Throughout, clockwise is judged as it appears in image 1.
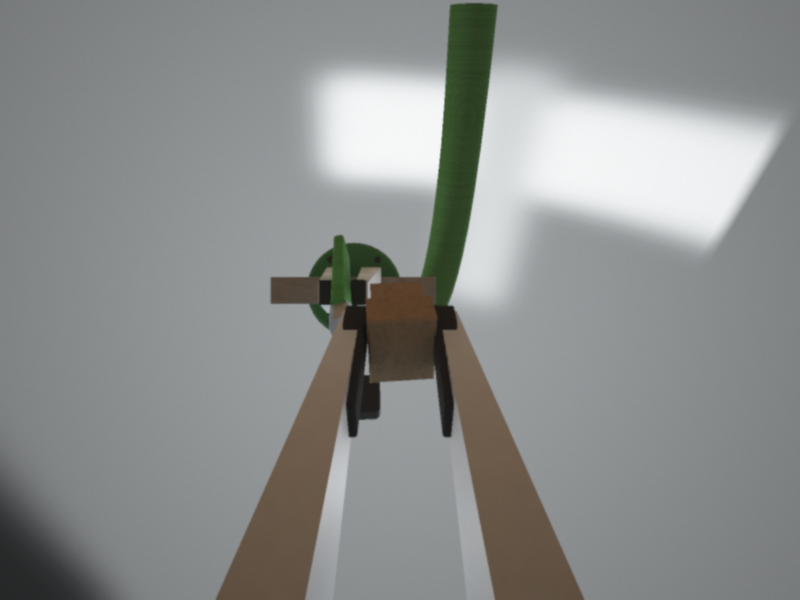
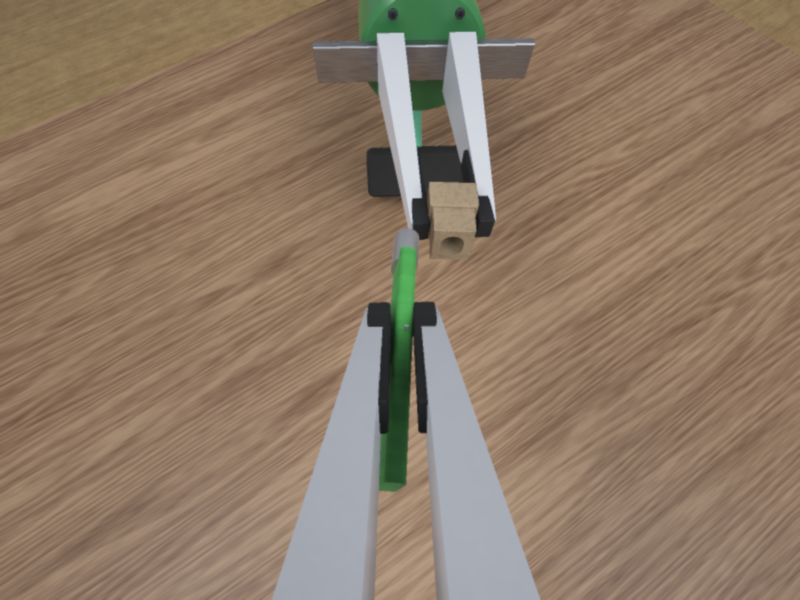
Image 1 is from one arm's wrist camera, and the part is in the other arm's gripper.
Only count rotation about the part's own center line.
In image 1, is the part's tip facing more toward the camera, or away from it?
Toward
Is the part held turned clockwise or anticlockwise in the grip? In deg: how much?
Anticlockwise, 12 deg
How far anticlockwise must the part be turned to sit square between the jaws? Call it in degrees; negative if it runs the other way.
-12
